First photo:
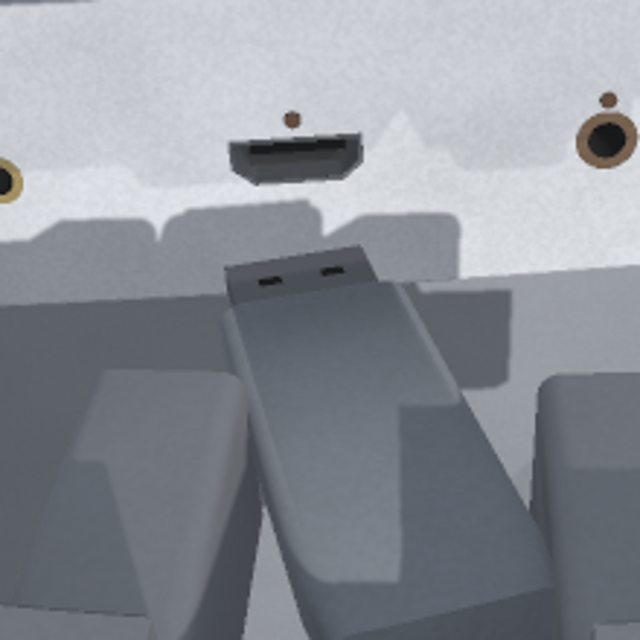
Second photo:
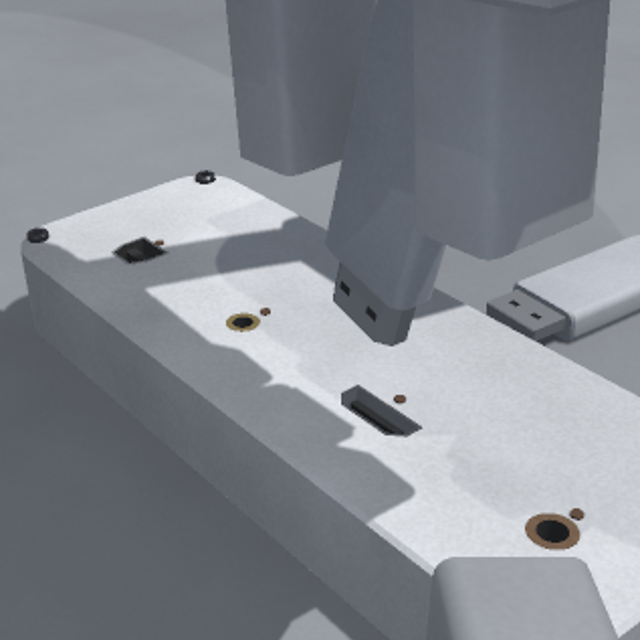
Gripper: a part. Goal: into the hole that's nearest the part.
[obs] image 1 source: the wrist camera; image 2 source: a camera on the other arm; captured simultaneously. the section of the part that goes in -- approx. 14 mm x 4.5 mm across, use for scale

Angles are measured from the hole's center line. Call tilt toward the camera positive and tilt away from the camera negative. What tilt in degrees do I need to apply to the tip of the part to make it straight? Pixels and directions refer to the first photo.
+2.8°
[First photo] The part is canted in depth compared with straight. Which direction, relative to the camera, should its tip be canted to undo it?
Toward the camera
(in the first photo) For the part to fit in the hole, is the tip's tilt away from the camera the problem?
Yes
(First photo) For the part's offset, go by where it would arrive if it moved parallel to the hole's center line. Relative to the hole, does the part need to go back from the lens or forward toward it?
Forward toward the lens, 3.1 mm.
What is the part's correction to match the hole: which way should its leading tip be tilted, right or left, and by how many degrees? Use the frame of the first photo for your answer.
Right, 13.5 degrees
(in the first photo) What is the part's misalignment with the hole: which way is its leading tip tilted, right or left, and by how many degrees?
Left, 13.5 degrees
